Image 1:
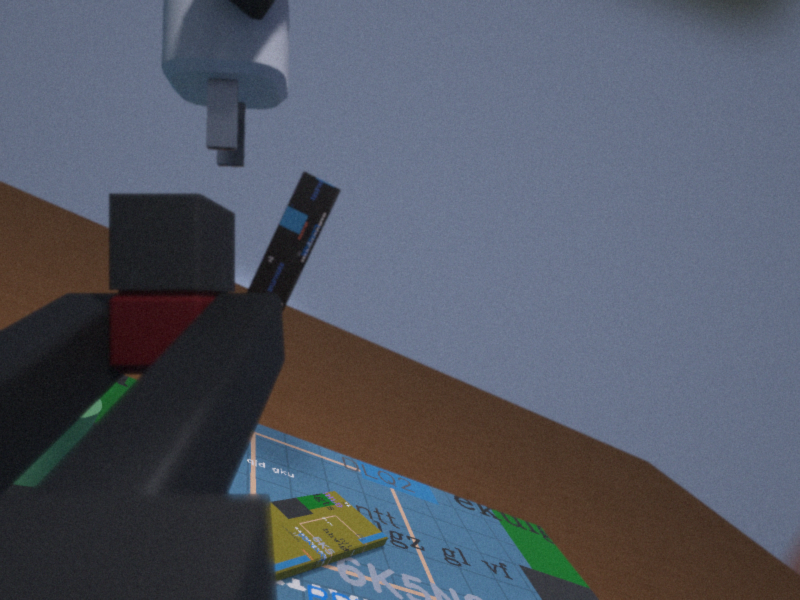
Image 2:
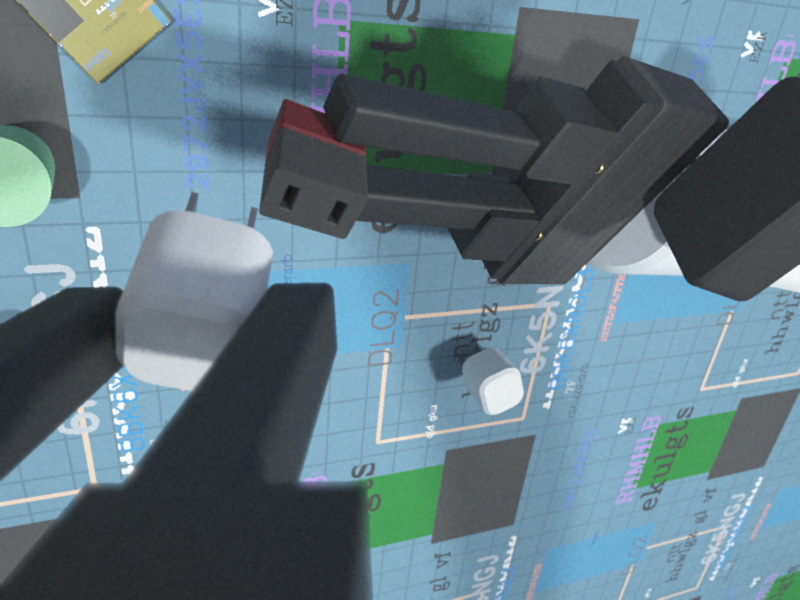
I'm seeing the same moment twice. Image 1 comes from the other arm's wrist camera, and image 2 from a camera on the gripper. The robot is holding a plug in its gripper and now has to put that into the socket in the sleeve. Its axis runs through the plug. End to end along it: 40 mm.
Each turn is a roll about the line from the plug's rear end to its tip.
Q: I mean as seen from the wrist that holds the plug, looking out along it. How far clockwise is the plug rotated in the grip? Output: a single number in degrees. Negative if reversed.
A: 21

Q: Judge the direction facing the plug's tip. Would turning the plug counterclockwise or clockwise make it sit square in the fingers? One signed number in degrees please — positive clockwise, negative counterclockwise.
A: 21
